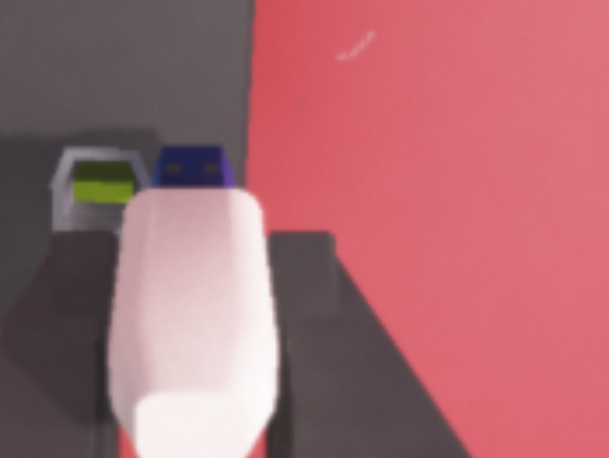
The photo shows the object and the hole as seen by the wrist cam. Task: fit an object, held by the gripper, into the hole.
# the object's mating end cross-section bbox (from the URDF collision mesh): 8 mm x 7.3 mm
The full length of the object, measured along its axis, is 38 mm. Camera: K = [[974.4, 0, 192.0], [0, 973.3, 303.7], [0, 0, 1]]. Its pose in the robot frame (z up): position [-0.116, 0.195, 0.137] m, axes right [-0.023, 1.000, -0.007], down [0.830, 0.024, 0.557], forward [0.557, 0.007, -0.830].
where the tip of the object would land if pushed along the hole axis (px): [192, 158]
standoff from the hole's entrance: 6.3 mm
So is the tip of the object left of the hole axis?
no
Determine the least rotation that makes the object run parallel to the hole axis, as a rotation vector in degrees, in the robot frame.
[0, -9, 0]
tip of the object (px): [192, 177]
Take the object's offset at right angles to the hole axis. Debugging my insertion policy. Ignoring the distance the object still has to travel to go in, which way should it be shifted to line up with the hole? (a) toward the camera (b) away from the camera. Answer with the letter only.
b
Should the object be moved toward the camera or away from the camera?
away from the camera
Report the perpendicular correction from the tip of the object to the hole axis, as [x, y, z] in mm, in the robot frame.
[4.2, -9.5, 0.6]
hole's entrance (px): [102, 194]
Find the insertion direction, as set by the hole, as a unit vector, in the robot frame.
[0.15, 0.00, -0.99]
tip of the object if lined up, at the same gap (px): [97, 215]
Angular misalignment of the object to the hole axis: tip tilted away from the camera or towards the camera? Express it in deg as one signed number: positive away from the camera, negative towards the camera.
-9
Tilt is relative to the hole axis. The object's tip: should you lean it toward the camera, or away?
away
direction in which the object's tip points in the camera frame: [0.00, -0.56, 0.83]
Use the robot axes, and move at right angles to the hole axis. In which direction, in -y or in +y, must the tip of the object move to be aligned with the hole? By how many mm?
-y, 9.5 mm
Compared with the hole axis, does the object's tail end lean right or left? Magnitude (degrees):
right, 2 deg
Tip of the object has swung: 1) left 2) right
1
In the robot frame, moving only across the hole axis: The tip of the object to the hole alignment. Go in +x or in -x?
+x
